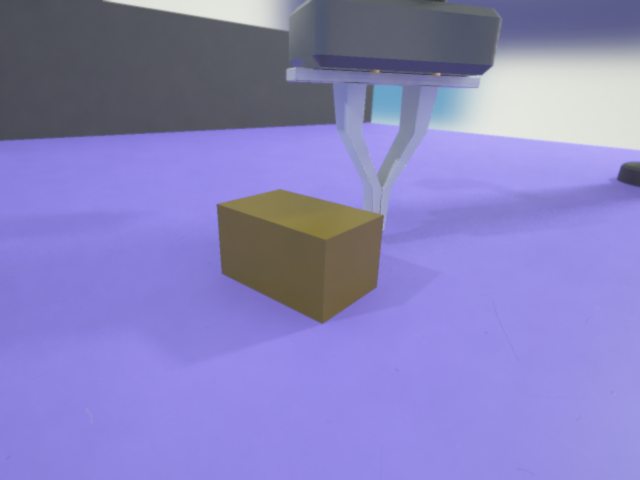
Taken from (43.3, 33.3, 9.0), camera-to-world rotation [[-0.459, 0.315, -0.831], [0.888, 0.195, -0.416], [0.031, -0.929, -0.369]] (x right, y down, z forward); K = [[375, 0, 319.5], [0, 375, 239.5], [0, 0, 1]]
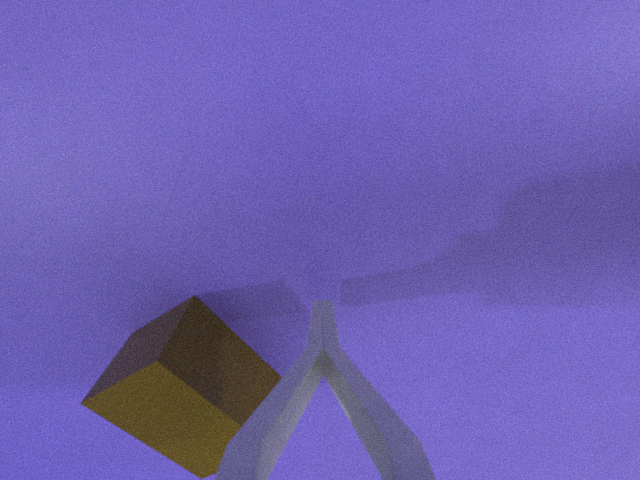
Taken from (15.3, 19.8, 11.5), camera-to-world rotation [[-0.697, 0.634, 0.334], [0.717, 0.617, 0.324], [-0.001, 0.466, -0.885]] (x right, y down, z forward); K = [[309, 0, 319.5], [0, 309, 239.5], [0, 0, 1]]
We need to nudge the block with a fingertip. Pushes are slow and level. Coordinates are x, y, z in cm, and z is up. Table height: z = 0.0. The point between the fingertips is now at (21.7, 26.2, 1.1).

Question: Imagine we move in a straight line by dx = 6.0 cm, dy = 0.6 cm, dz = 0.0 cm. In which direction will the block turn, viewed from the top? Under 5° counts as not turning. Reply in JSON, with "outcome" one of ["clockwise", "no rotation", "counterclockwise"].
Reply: {"outcome": "clockwise"}

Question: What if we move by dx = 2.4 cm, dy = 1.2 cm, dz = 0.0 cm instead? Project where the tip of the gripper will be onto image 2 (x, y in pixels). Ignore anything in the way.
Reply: (304, 355)
